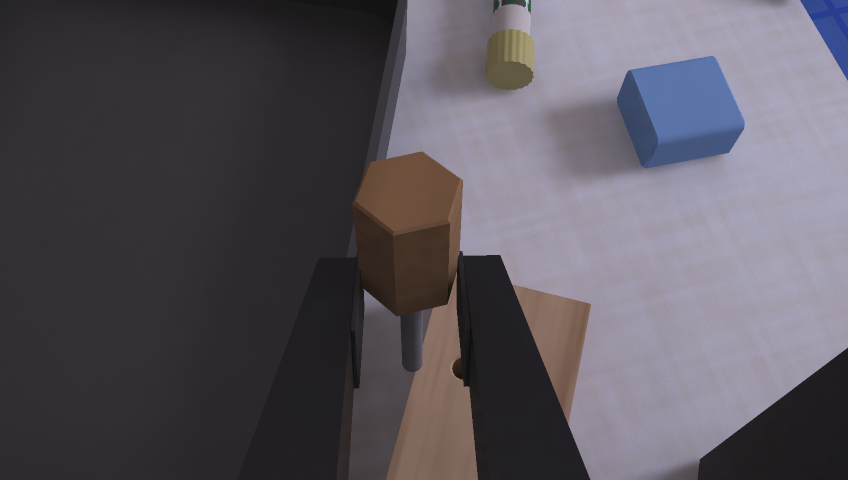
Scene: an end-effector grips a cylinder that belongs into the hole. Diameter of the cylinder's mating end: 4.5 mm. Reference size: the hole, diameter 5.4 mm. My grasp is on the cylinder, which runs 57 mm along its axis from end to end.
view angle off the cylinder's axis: 30.0 degrees
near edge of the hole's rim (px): (462, 378)
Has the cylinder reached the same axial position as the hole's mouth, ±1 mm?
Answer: no
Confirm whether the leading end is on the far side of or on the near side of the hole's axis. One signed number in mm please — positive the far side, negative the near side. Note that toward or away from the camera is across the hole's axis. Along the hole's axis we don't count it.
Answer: -5.7
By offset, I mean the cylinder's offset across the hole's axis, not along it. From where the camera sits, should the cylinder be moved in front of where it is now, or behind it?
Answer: behind
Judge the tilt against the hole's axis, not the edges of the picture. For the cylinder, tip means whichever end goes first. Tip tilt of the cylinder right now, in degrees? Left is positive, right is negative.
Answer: -3.9°
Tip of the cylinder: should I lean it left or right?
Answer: Left.
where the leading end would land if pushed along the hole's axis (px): (410, 383)
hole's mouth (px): (463, 367)
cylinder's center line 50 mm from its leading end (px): (408, 218)
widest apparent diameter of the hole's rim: 23 px
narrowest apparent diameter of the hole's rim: 22 px
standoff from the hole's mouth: 14.3 mm
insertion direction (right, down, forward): [-0.04, 0.44, 0.90]
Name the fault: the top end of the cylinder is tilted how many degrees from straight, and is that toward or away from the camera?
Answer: 10.9 degrees away from the camera
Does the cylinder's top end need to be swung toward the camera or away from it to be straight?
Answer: The top end needs to be swung toward the camera.
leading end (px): (412, 363)
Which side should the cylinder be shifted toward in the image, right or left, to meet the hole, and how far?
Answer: Right, 11.6 mm
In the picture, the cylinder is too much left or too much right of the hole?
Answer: Too much left
